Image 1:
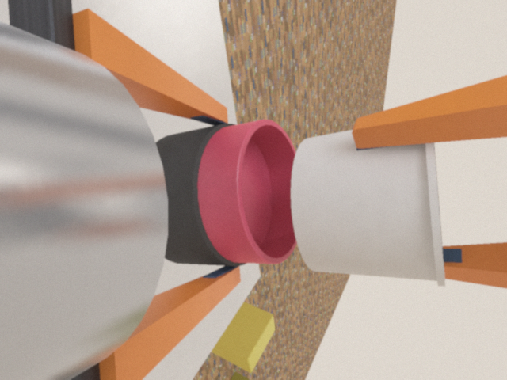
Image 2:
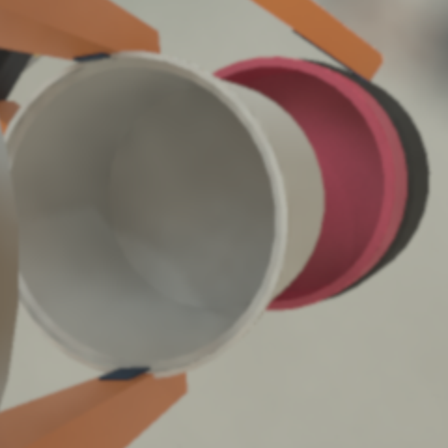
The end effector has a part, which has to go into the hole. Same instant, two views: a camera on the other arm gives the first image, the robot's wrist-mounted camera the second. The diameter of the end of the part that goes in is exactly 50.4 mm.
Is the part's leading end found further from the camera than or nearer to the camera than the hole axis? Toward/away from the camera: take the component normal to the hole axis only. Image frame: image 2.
Further
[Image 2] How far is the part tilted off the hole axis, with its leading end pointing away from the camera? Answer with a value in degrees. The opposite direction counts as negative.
2
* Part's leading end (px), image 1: (315, 204)
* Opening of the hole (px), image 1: (276, 191)
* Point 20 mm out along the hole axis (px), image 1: (322, 187)
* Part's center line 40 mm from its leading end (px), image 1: (432, 197)
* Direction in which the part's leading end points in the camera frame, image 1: [-0.88, 0.07, 0.47]
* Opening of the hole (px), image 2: (266, 184)
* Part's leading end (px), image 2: (209, 198)
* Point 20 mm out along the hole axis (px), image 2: (237, 187)
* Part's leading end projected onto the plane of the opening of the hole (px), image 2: (238, 195)
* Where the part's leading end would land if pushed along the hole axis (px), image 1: (273, 206)
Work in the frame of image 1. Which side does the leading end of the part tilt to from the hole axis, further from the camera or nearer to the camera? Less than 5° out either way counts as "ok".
ok
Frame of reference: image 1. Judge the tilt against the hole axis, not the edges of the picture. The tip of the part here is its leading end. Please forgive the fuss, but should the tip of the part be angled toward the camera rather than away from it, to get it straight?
No
